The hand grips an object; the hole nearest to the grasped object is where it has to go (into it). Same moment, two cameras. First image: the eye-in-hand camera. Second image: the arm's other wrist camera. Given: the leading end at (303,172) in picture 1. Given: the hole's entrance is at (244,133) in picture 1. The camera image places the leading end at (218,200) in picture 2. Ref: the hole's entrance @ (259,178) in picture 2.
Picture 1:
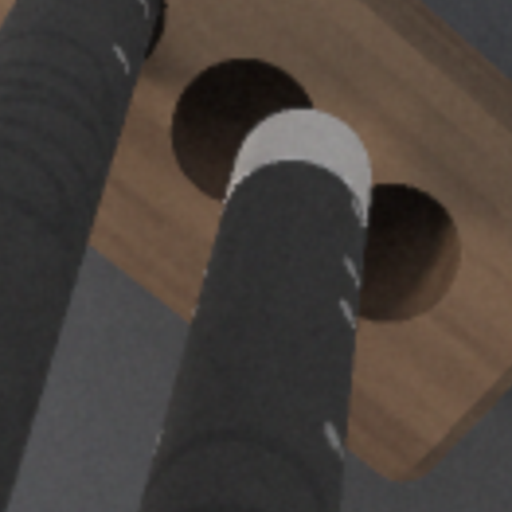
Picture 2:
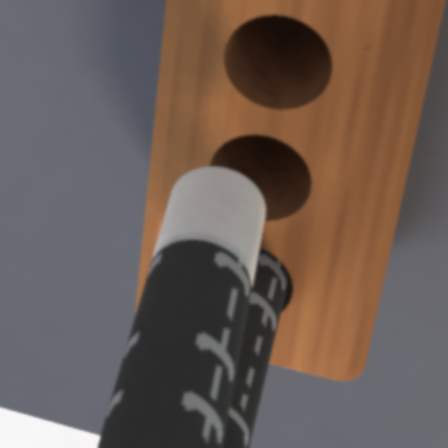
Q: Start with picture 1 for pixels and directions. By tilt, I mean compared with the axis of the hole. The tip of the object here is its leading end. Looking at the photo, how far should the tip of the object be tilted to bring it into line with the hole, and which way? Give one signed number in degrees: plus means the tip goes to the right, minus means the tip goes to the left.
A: -3°
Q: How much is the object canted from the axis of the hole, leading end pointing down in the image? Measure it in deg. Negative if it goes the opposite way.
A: -1
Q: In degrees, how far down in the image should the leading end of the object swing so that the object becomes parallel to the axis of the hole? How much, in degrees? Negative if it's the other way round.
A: +1
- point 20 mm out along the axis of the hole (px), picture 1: (235,212)
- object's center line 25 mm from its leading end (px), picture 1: (280,299)
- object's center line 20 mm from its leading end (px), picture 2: (187,333)
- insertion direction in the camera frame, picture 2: [0.34, -0.45, 0.83]
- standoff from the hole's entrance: 1.0 cm
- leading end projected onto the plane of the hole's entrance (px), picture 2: (237,146)
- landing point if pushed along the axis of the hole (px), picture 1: (304,133)
